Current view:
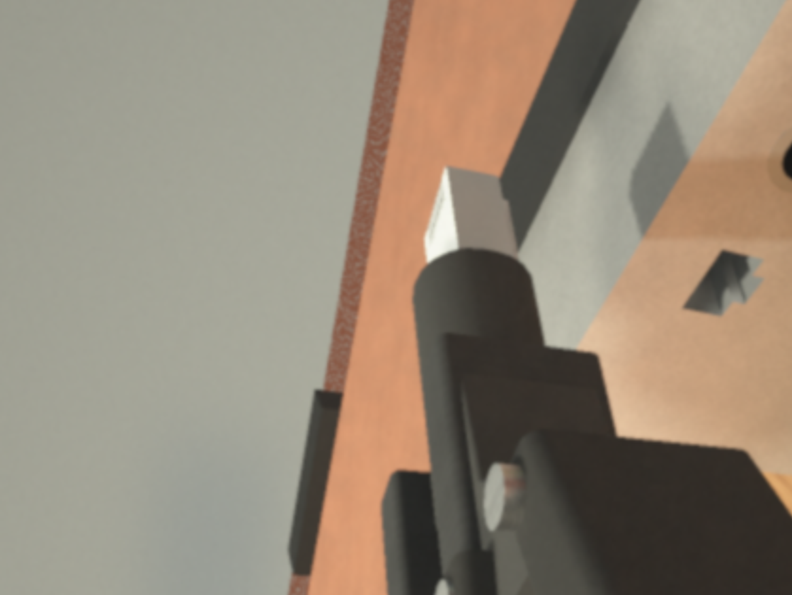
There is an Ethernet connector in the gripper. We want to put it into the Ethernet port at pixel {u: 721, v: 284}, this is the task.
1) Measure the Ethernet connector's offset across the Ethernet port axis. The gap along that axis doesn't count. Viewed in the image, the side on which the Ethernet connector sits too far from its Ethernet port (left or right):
Left

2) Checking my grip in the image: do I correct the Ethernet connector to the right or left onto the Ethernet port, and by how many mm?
Right, 32 mm

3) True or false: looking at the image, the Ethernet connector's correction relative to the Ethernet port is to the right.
True

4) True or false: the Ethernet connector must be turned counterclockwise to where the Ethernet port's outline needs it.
False

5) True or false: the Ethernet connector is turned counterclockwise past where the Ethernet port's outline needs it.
True

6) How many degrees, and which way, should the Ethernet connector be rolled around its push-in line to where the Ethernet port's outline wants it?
3° clockwise.

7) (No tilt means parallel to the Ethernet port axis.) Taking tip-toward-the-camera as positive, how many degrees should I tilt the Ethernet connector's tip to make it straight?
2 degrees

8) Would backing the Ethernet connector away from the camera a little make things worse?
No
